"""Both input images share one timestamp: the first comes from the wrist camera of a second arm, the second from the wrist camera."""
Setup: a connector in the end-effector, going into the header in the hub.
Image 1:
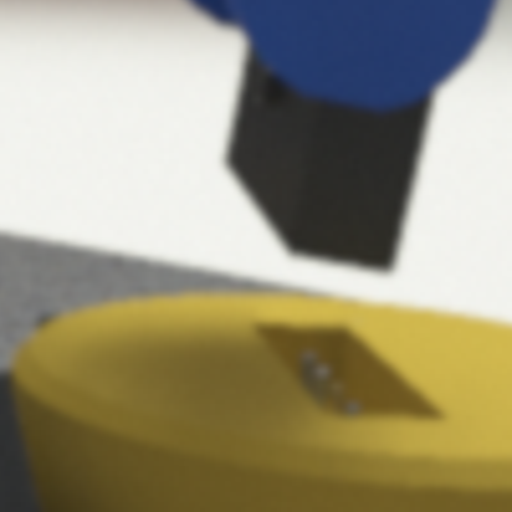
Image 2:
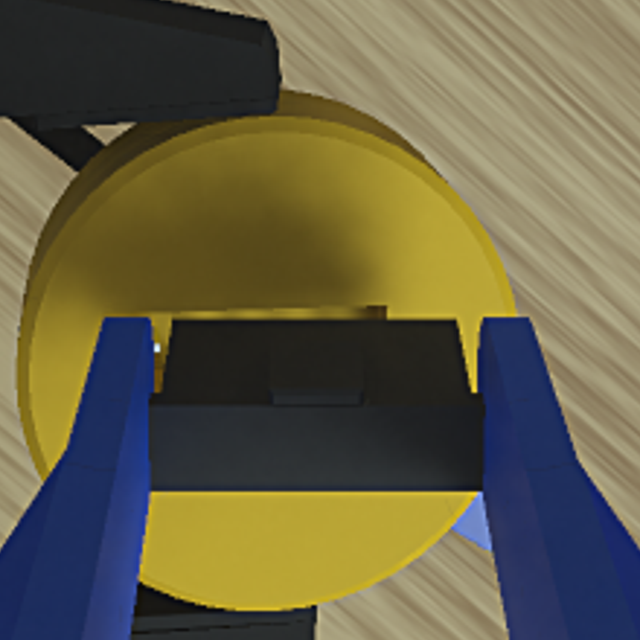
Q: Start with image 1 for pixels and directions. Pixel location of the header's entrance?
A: (338, 365)
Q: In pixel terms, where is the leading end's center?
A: (298, 215)
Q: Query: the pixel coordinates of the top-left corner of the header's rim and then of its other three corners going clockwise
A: (249, 322), (348, 326), (450, 419), (325, 415)
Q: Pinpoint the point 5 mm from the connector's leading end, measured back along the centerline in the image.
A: (314, 142)
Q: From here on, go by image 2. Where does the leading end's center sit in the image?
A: (314, 353)
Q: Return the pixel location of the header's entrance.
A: (251, 350)
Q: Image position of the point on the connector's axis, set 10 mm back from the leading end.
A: (315, 410)
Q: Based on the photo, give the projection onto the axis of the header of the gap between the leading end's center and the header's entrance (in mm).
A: 9
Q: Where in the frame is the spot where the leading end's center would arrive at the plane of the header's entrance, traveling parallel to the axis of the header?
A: (302, 322)
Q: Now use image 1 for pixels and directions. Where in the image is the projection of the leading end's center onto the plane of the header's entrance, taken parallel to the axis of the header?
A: (289, 347)
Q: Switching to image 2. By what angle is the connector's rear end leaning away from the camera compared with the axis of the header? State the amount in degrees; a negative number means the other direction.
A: 5
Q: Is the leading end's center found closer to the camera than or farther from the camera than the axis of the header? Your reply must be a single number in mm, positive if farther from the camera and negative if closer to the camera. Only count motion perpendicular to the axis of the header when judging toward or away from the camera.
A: -1
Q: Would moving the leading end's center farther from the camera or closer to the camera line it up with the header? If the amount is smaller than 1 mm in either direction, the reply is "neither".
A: neither
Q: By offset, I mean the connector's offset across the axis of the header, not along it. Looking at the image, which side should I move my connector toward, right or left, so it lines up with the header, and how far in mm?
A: Left, 5 mm
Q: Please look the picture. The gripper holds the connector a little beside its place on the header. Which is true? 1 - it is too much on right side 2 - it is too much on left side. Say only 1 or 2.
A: 1
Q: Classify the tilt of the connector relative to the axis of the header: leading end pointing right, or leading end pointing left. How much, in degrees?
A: 9 degrees right
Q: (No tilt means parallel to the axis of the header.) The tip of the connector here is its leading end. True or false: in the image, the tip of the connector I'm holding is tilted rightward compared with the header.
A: True
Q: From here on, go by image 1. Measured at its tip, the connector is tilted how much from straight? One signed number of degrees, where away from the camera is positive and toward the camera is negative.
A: +5°
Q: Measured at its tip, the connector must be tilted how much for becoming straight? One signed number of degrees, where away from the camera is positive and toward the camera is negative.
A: -5°
